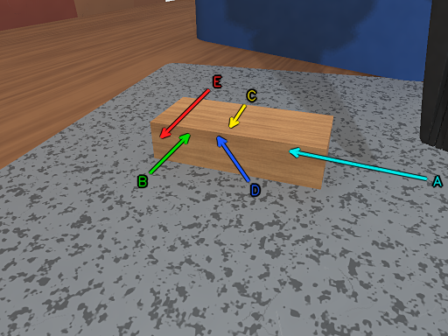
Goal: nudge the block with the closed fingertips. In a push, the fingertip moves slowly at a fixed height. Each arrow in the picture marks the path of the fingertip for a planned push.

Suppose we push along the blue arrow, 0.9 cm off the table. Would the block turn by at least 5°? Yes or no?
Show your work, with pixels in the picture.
The push goes from (248, 180) to (218, 137).
In the picture, it goes mostly up.
The center of mass is at (243, 137).
The push's line passes left of the center of mass.
Pushing up, left of the center of mass, turns it clockwise.
Answer: Yes
